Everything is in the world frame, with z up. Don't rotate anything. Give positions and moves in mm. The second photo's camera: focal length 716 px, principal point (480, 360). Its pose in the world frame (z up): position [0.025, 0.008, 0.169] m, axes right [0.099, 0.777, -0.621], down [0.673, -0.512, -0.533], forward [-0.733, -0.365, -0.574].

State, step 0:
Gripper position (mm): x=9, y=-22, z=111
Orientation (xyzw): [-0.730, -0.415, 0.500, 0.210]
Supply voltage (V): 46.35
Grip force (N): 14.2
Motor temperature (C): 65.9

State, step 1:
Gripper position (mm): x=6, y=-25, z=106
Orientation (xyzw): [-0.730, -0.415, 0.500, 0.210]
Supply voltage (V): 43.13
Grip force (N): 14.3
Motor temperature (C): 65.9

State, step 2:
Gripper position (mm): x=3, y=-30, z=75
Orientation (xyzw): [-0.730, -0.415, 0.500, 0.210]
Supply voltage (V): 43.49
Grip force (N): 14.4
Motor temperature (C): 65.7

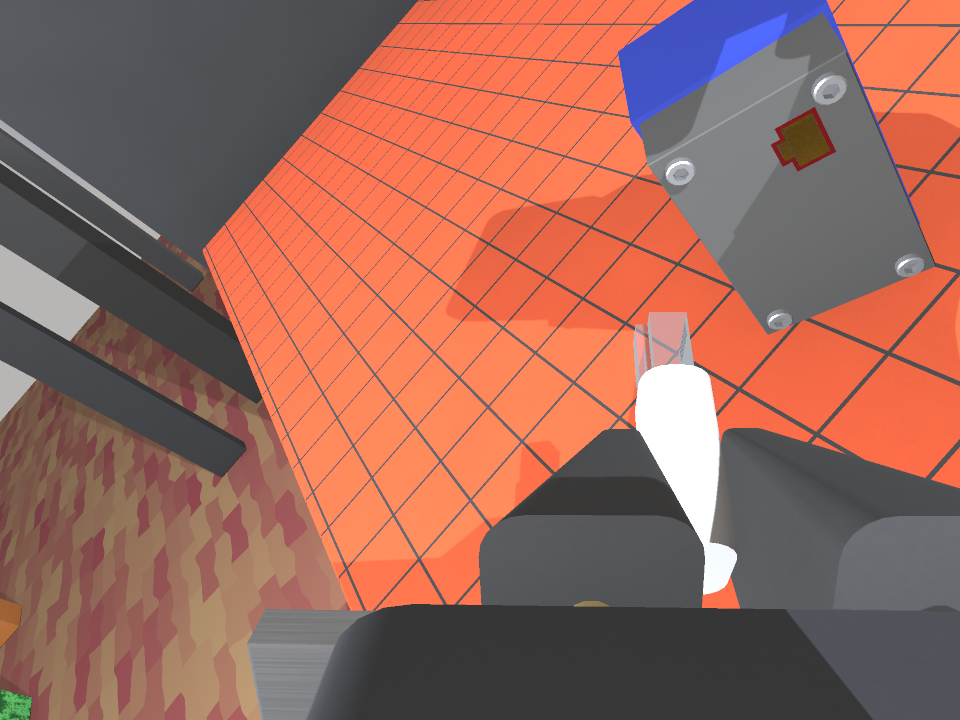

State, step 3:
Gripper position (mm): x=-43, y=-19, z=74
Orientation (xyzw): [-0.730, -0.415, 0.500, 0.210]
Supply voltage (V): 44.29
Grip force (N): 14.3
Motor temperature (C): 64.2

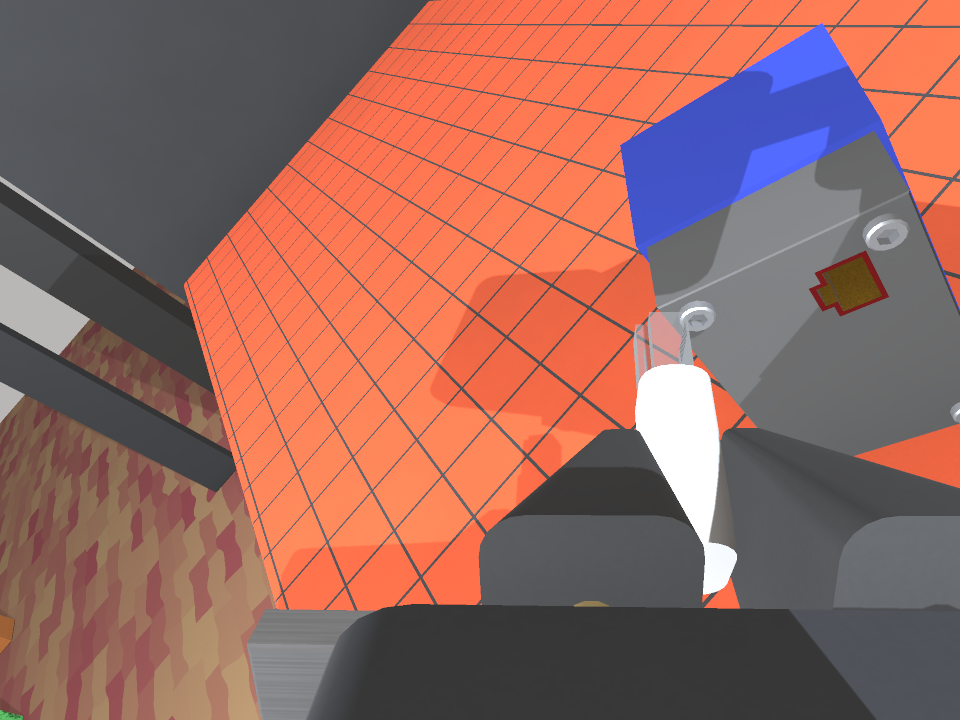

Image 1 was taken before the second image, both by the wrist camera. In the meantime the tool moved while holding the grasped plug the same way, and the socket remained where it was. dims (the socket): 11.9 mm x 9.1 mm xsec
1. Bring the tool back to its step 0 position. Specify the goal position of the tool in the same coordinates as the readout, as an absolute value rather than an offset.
x=9, y=-22, z=111
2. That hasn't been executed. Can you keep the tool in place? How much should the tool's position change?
x=0, y=0, z=0
